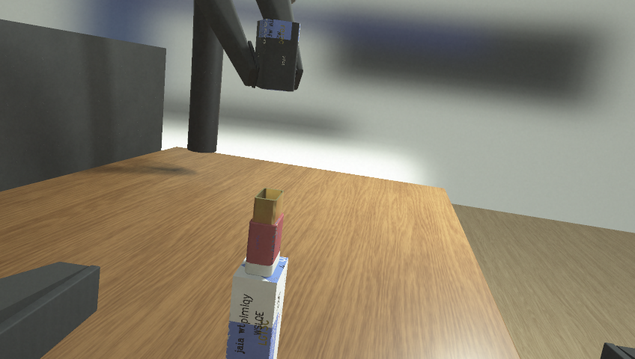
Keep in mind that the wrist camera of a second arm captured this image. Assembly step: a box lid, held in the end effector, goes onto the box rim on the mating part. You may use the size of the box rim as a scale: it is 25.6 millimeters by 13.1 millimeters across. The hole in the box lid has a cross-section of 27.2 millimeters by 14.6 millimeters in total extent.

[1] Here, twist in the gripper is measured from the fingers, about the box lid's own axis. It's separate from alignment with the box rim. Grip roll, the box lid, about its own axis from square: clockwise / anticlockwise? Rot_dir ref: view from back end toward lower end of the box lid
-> clockwise
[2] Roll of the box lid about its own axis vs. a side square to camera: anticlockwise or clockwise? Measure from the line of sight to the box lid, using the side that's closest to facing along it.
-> anticlockwise
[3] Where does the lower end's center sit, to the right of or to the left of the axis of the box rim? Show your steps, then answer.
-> Lower end at (272, 88), box rim at (269, 193)
Gap along the axis ≈ 61.7 mm
Pushed straight on, it lands at (261, 199)
Its miss has a component of 7.8 px to the left
Scale that way ≈ 1.75 px/mm
Offset = 7.8 / 1.75 = 4.5 mm
So: left
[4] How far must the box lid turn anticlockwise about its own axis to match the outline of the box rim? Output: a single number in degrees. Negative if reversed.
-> -24
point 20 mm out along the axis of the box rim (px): (273, 160)
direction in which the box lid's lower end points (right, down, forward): [-0.11, 0.96, 0.25]
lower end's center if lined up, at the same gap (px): (280, 88)
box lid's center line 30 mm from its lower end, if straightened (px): (278, 29)
